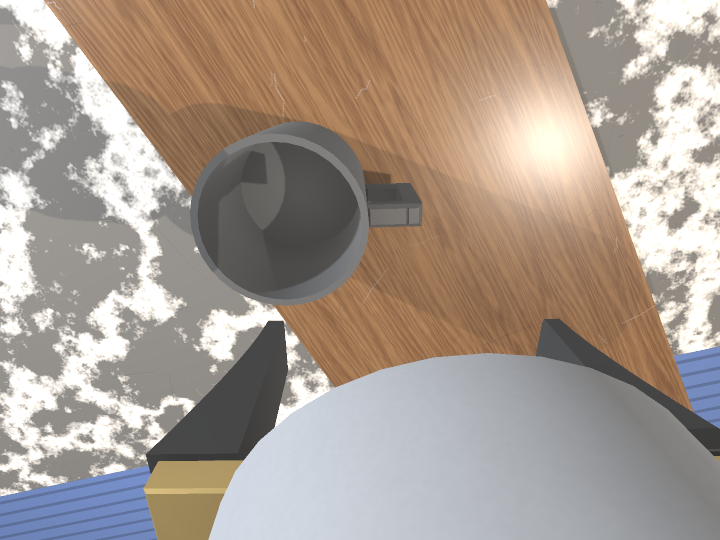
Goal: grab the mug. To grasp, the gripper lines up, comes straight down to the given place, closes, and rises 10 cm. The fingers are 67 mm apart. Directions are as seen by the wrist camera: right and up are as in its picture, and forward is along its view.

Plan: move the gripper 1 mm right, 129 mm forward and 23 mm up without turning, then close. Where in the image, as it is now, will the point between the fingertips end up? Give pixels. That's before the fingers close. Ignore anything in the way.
(386, 264)

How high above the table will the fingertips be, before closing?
58 mm

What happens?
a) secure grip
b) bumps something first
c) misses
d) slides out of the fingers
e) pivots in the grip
b

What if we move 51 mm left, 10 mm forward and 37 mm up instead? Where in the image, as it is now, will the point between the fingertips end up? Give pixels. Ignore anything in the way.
(233, 210)

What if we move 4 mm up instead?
(412, 331)
